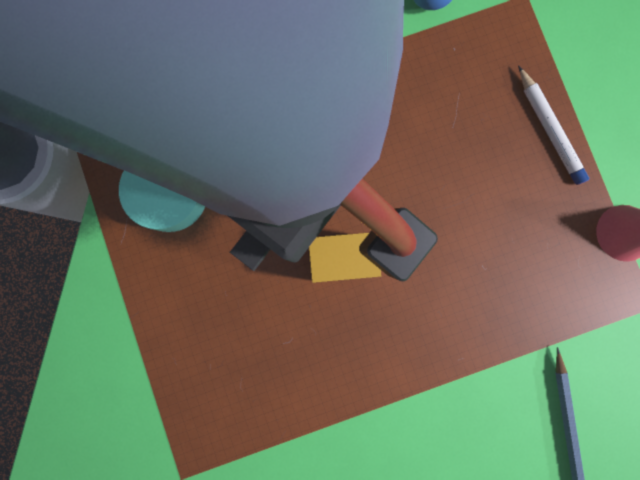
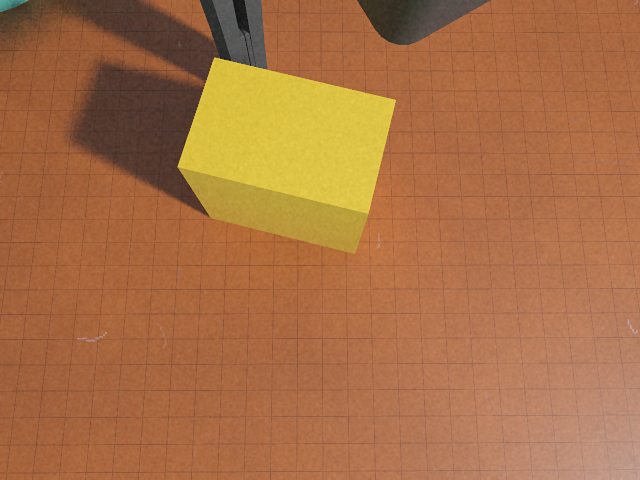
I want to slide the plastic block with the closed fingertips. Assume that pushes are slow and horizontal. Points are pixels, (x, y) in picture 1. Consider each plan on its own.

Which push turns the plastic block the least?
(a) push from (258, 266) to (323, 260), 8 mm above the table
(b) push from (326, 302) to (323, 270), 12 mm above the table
(a)
